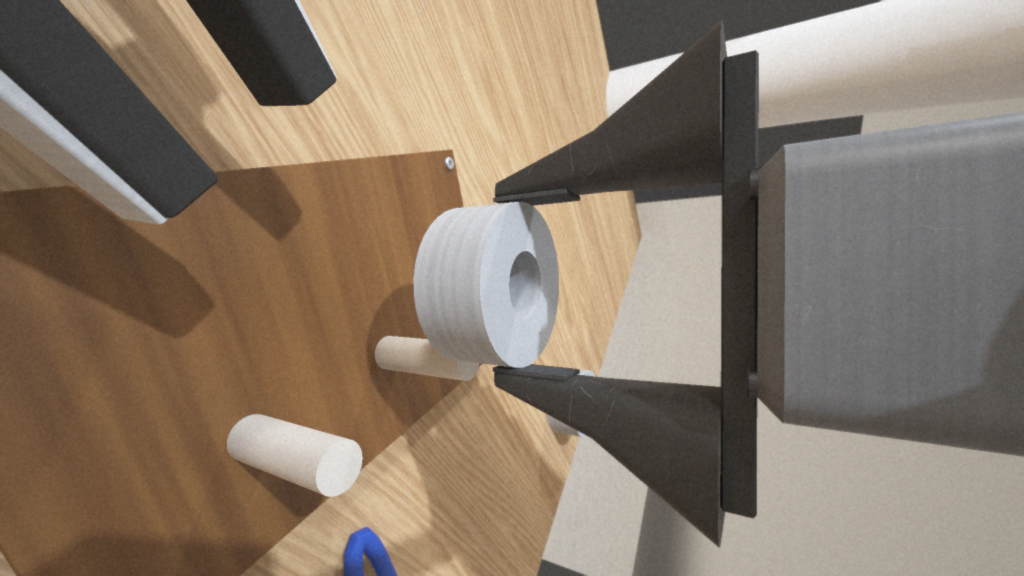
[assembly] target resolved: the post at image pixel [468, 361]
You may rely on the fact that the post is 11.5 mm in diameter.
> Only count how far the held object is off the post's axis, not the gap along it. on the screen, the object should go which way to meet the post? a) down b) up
a
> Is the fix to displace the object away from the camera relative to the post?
Yes
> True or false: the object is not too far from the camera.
True
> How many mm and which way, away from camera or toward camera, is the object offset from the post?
7.7 mm toward the camera.
